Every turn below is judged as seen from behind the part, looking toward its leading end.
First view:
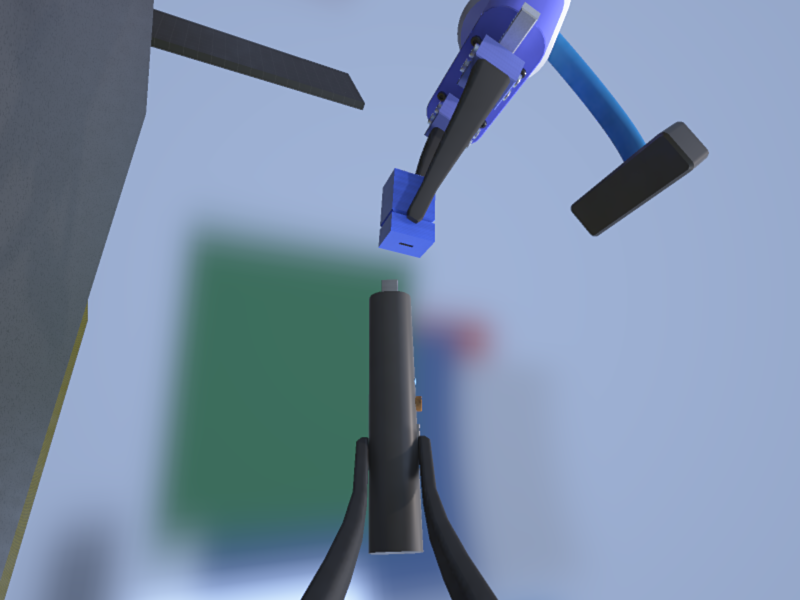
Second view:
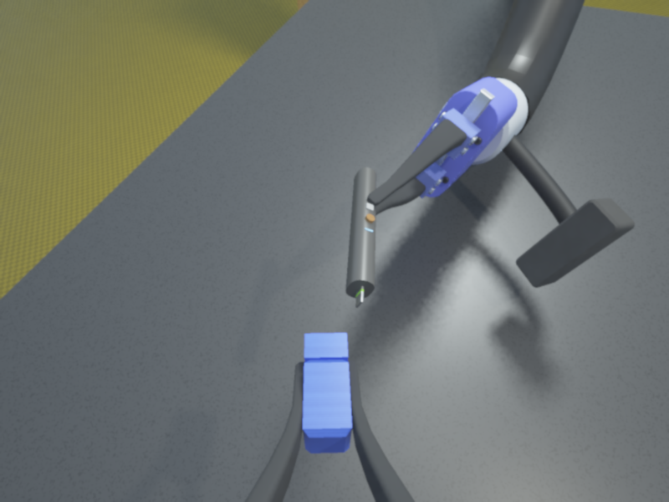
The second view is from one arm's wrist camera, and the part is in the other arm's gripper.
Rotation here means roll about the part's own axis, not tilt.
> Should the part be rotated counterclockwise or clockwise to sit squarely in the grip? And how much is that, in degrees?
0°

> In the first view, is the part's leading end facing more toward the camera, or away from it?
away
